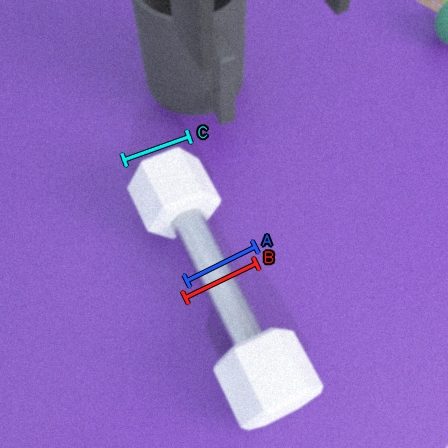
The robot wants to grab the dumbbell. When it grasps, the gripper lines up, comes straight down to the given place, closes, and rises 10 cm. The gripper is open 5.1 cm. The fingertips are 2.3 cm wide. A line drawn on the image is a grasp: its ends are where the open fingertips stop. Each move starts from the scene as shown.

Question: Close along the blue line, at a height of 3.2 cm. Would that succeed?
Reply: No

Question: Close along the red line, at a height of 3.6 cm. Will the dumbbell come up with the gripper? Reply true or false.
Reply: false
